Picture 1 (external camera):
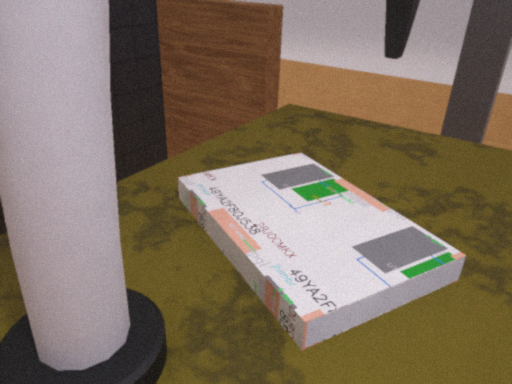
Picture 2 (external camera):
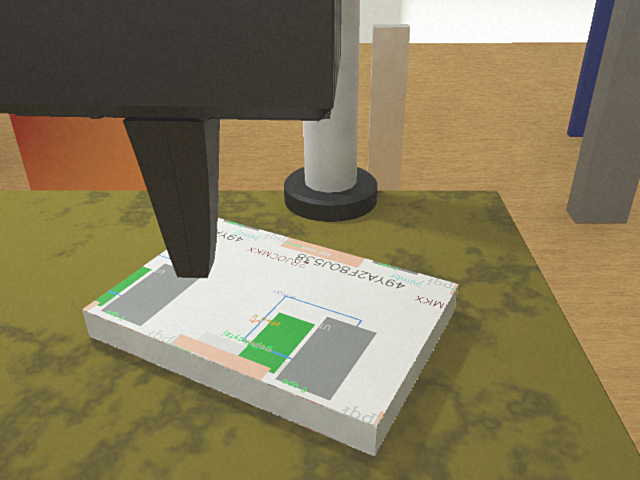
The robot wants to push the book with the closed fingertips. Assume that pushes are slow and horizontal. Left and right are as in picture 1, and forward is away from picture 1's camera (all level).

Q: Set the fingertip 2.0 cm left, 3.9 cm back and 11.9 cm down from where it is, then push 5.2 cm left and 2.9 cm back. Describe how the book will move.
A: It slides, and turns counterclockwise by about 15° (seen from above).
